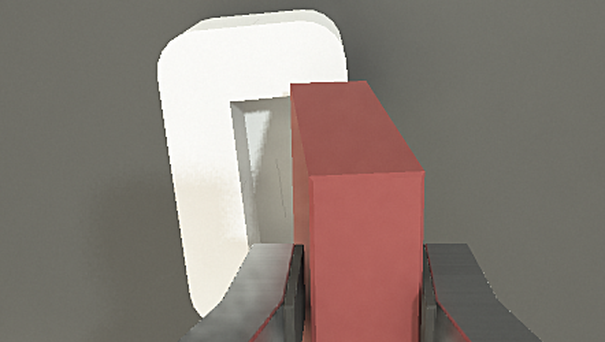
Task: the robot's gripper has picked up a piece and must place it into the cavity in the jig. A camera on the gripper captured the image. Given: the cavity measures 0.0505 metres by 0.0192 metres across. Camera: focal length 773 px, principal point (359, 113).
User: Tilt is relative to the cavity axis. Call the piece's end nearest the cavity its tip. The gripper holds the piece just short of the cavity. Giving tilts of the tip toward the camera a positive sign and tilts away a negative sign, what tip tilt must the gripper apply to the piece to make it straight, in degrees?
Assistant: -1.8°
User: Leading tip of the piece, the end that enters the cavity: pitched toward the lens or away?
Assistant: Toward the lens
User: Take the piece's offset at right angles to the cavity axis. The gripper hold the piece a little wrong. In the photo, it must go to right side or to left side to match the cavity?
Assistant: Left side
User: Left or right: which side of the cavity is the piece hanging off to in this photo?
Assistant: right
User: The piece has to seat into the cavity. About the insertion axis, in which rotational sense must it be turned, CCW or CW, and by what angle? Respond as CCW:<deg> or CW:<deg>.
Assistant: CCW:4.9
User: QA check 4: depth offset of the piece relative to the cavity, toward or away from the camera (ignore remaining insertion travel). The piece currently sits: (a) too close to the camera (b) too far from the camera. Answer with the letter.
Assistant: a
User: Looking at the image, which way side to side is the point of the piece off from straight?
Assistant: Left
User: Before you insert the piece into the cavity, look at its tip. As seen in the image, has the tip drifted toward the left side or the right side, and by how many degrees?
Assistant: The left side, 4.6 degrees
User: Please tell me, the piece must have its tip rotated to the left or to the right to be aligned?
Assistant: To the right.
